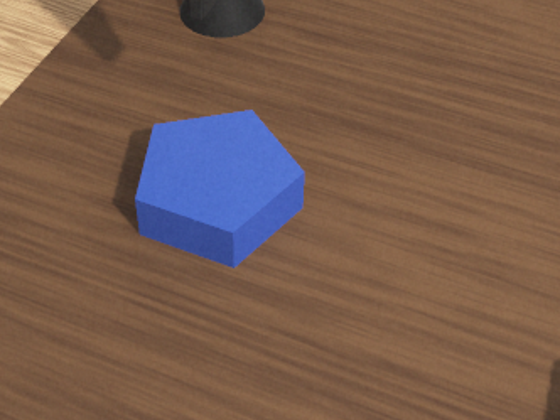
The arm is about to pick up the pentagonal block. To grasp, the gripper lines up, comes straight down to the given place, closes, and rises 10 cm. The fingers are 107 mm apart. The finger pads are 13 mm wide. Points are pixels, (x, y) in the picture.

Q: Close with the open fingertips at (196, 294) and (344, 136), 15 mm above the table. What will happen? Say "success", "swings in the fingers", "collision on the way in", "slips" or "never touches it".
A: success
